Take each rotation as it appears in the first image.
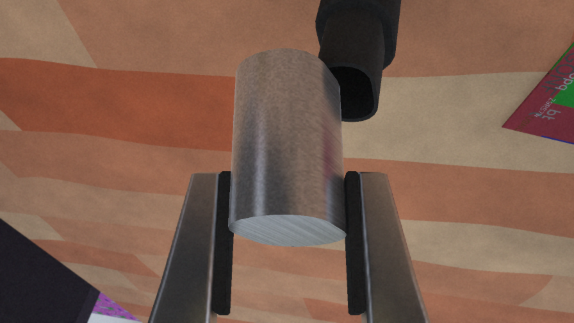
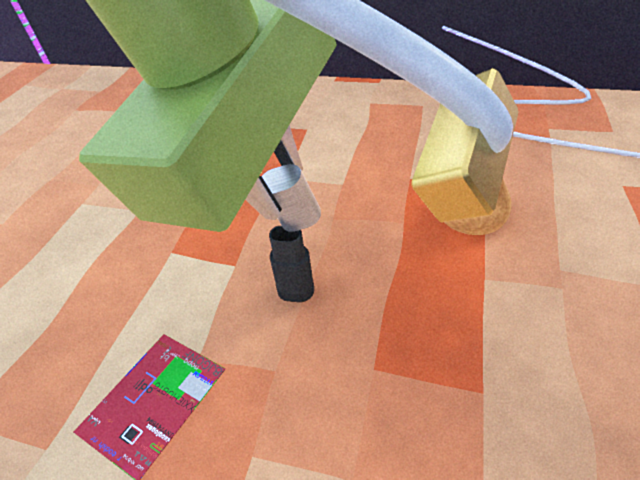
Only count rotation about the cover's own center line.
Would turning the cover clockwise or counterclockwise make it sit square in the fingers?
clockwise
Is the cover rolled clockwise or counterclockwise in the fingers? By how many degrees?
counterclockwise, 27°
